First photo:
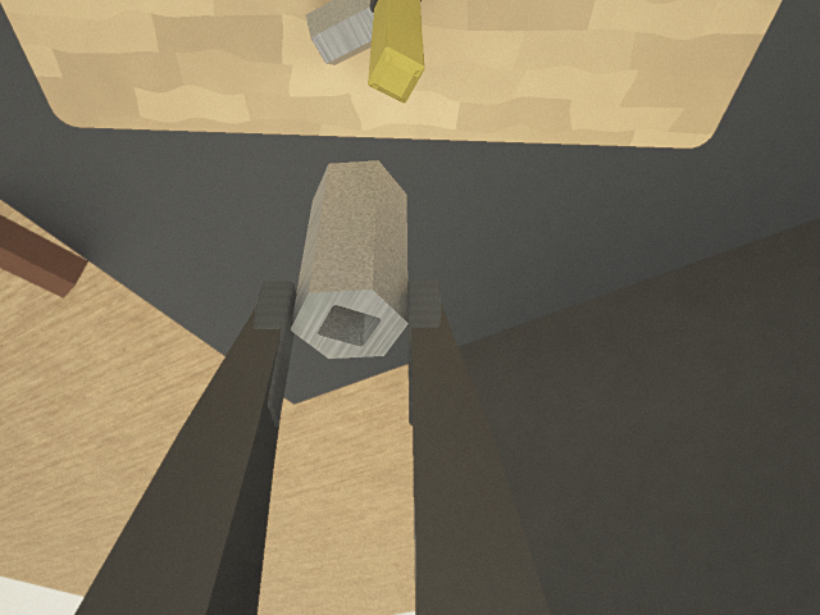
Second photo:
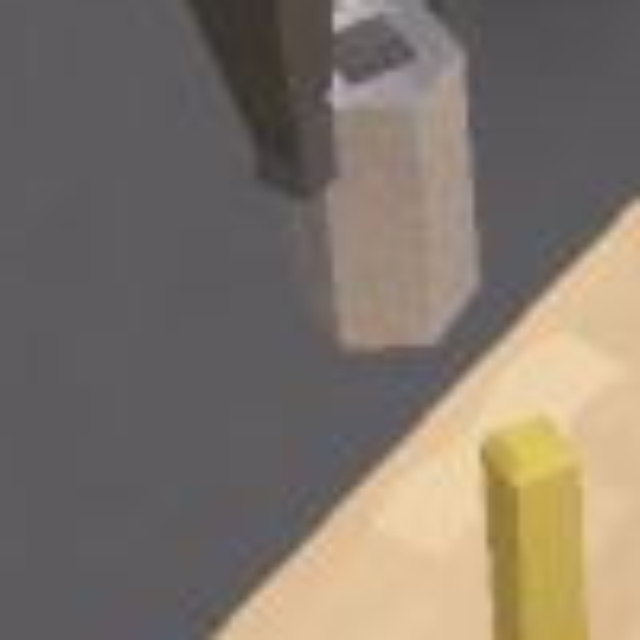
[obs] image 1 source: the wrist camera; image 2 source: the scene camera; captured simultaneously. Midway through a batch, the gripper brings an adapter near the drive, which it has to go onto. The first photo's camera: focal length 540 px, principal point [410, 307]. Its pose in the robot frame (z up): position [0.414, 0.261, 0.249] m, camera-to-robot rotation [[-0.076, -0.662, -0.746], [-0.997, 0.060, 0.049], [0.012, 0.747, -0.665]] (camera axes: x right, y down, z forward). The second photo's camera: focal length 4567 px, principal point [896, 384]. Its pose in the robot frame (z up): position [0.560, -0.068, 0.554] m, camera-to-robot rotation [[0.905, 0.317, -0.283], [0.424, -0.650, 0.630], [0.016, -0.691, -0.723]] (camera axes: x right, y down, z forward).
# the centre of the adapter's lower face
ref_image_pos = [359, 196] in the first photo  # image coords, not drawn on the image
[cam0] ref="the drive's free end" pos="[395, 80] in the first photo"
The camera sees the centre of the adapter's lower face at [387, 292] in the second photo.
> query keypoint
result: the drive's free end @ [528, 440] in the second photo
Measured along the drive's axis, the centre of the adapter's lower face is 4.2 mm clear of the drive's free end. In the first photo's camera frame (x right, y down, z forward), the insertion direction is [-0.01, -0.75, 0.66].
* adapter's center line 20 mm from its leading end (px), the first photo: [355, 251]
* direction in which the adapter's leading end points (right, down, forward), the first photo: [-0.01, -0.75, 0.66]
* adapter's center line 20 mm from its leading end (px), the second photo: [377, 178]
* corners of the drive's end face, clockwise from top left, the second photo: [486, 432], [540, 409], [571, 447], [516, 471]
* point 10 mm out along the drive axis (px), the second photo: [525, 384]
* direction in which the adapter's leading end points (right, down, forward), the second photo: [-0.02, 0.69, 0.72]
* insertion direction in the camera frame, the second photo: [-0.02, 0.69, 0.72]
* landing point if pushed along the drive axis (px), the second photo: [390, 315]
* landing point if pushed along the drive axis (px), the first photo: [360, 186]
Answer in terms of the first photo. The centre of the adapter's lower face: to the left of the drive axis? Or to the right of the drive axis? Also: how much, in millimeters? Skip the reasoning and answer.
6.9 mm left
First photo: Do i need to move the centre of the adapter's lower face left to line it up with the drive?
no
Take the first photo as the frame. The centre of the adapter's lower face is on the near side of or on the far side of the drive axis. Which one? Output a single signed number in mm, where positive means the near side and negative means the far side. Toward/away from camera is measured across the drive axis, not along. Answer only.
-27.9
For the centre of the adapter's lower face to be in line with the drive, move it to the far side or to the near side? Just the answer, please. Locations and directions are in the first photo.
near side
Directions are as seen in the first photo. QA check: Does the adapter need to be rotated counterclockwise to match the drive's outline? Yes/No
No
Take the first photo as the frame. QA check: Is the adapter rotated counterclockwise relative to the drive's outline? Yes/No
Yes
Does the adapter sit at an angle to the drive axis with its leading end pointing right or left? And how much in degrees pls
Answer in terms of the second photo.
0°
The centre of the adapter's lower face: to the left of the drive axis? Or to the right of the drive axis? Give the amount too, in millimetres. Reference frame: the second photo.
16.2 mm left
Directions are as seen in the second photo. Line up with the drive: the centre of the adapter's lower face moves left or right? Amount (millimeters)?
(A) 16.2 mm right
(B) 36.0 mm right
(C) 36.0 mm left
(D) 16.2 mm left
A
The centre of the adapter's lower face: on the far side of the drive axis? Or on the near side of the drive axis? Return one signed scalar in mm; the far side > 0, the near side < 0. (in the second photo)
23.7
